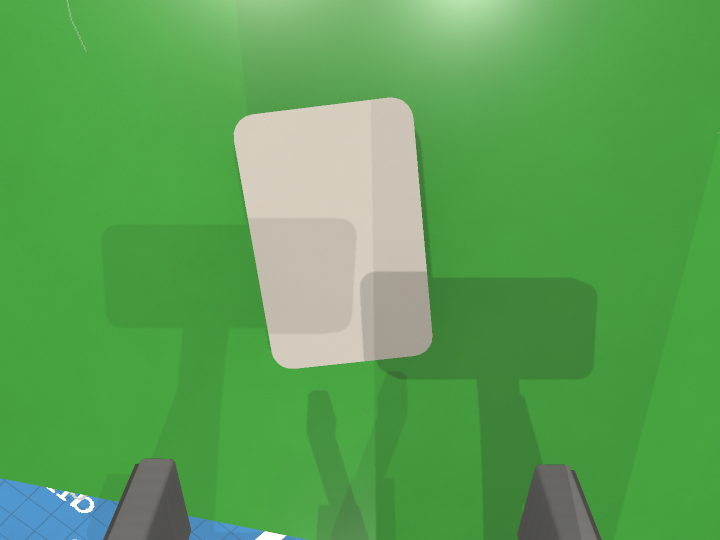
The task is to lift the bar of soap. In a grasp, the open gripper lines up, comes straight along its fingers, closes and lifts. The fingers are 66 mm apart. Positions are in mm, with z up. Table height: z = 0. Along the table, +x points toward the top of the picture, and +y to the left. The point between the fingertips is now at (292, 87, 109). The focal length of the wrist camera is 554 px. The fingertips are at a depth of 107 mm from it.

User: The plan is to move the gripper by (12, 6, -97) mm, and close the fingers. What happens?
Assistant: It's held firmly, and lifts cleanly.

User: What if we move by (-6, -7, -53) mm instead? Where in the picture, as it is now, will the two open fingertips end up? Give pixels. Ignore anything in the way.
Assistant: (265, 387) and (493, 390)

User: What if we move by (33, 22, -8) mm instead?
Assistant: (65, 323) and (412, 329)

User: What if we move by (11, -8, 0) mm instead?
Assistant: (223, 444) and (574, 449)

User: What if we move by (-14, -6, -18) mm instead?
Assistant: (240, 491) and (523, 495)
